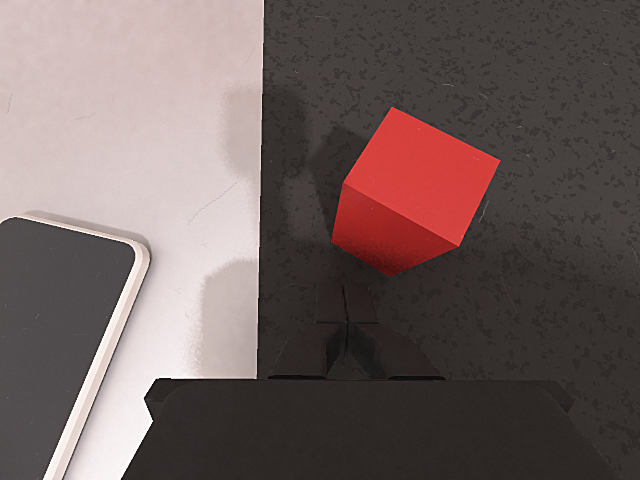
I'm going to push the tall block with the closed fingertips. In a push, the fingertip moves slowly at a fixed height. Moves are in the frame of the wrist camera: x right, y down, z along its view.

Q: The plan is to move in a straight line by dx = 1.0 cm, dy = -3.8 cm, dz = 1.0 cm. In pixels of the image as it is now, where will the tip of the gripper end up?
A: (362, 211)

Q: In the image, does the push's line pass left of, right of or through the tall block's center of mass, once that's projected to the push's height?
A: Left of it

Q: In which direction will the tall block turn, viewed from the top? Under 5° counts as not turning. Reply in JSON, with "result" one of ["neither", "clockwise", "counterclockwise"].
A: {"result": "clockwise"}
